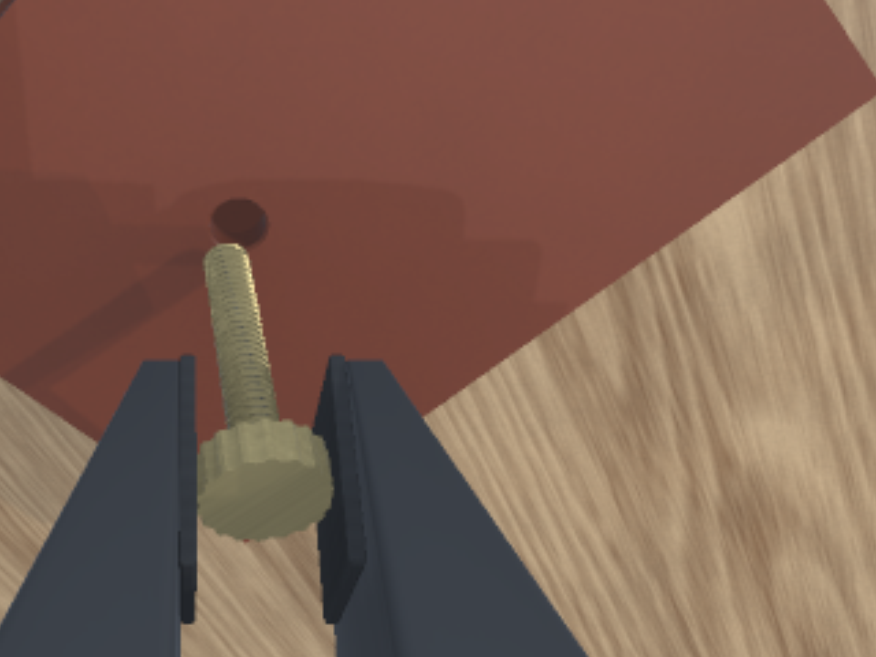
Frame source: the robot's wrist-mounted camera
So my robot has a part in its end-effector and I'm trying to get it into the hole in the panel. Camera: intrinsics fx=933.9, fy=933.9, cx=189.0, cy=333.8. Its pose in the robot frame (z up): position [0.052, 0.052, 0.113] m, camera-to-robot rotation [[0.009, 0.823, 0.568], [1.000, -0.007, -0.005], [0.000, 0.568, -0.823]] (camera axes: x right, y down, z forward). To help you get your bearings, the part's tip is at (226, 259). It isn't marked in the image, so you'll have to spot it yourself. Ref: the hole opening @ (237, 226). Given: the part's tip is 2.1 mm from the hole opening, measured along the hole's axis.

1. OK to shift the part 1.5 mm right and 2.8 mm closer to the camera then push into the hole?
Not yet. Swing the part's back end 3.6° left and 11.0° closer to the camera, pivoting on its tip. Then make that move, and push it straight in.
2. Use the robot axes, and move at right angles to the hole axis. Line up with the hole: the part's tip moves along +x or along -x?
-x
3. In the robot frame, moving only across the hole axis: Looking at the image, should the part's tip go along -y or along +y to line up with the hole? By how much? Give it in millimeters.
+y, 1.3 mm
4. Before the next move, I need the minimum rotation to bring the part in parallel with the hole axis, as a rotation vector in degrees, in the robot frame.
[4, -11, 0]
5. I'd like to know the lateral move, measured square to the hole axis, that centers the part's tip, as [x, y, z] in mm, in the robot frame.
[-2.9, 1.3, 0.0]
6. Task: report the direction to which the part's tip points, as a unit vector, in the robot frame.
[-0.18, -0.08, -0.98]
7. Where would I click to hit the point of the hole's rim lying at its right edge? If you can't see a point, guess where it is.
(265, 223)
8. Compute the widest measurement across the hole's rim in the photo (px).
56 px
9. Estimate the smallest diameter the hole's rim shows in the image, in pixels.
49 px
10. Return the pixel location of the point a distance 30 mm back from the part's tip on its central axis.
(263, 488)
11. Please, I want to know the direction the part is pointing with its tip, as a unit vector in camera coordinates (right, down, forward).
[-0.08, -0.71, 0.70]
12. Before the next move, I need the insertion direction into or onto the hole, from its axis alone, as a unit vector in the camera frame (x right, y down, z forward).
[0.00, -0.57, 0.82]
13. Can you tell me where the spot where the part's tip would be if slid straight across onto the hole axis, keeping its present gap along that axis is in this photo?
(238, 235)
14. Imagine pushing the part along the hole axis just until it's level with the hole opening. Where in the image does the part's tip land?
(225, 249)
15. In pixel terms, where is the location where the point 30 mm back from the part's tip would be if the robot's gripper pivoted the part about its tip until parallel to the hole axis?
(238, 444)
